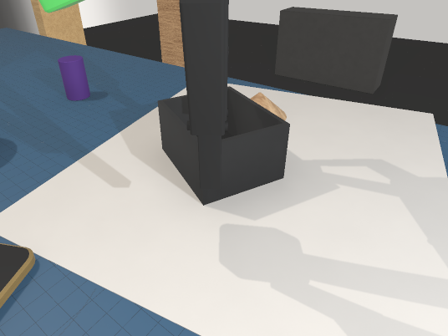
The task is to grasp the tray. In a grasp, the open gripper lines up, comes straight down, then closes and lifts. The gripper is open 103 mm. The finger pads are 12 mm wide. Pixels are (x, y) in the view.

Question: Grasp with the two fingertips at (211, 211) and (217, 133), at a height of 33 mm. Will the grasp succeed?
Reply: Yes
